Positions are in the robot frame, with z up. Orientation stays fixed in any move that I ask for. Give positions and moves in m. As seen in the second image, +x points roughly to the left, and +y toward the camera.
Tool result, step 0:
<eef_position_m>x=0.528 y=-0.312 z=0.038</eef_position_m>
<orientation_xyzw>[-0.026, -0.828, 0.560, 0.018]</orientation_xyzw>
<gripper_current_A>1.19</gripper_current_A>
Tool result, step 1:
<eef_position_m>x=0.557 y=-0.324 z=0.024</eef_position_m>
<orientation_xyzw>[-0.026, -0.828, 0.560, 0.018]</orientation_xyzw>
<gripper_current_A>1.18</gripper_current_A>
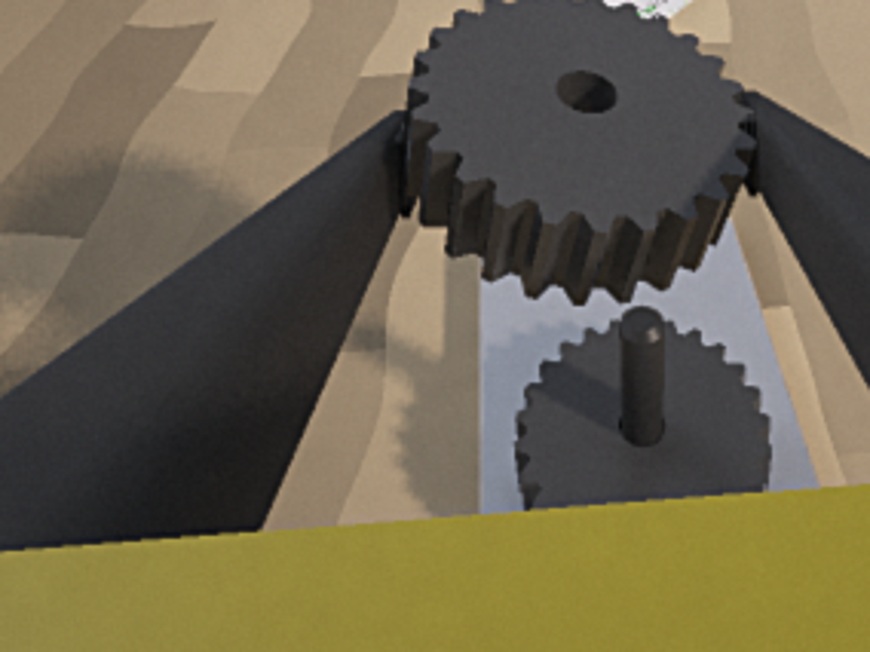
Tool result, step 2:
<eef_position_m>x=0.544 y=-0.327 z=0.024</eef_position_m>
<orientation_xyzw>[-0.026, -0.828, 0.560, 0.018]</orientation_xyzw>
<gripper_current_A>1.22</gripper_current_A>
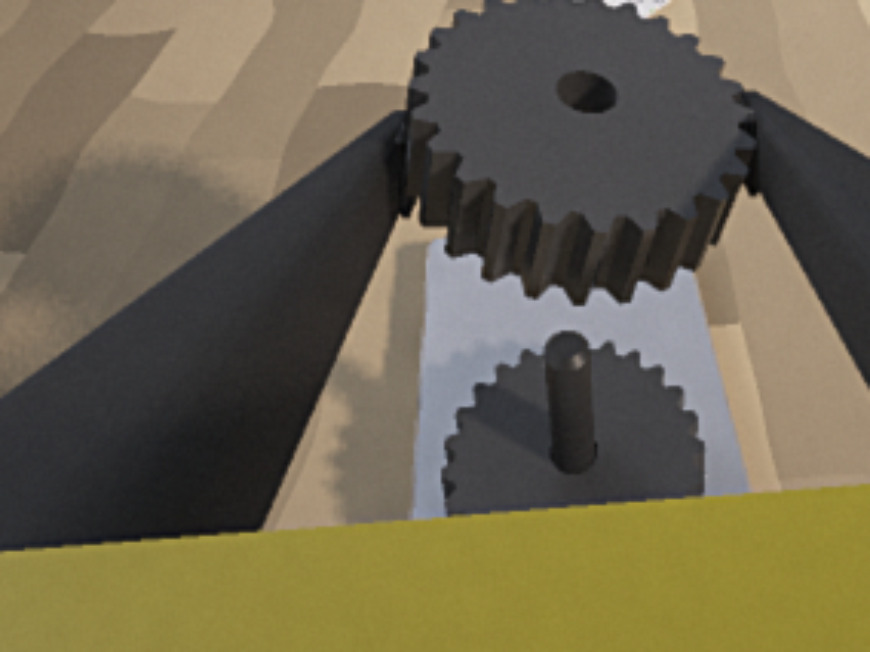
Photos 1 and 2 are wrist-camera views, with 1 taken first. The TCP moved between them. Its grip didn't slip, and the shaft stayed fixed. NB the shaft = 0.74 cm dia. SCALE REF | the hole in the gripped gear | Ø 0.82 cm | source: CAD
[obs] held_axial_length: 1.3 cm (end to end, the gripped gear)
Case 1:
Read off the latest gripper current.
1.22 A

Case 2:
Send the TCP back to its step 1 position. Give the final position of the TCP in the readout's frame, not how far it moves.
x=0.557 y=-0.324 z=0.024

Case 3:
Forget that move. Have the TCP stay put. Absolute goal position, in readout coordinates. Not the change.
x=0.544 y=-0.327 z=0.024

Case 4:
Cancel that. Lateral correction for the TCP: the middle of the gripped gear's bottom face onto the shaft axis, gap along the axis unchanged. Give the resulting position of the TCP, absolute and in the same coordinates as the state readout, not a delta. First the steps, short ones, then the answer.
Now at x=0.544 y=-0.327 z=0.024
Move by x=0.002 y=0.002 z=0.000
x: 0.544 + 0.002 = 0.546
y: -0.327 + 0.002 = -0.325
z: 0.024 + 0.000 = 0.024
Final answer: x=0.546 y=-0.325 z=0.024
